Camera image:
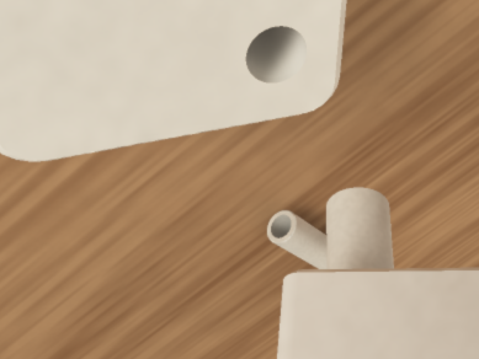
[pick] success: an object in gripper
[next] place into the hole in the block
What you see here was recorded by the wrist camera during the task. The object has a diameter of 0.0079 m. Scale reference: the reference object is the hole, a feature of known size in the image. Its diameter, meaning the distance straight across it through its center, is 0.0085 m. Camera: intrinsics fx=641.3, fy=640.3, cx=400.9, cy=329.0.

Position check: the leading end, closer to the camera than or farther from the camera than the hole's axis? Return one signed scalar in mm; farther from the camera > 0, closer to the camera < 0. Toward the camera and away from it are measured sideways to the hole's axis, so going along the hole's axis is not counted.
5.5
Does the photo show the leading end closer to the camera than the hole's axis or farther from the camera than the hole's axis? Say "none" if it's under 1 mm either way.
Farther
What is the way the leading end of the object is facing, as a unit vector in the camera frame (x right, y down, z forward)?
[-0.07, -0.89, 0.46]
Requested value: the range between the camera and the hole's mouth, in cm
9.5 cm
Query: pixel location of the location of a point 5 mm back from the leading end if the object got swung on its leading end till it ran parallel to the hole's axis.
(374, 237)
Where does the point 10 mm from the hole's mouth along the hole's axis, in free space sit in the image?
(304, 104)
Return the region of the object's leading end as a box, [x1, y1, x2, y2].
[326, 187, 389, 227]
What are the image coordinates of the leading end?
(357, 208)
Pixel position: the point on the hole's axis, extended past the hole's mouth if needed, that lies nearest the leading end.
(347, 181)
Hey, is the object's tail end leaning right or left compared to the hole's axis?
Left
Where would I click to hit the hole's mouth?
(276, 55)
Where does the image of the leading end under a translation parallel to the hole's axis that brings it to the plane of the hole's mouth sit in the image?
(289, 86)
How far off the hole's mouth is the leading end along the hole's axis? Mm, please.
24.0 mm
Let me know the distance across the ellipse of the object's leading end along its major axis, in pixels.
63
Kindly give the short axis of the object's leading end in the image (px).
40
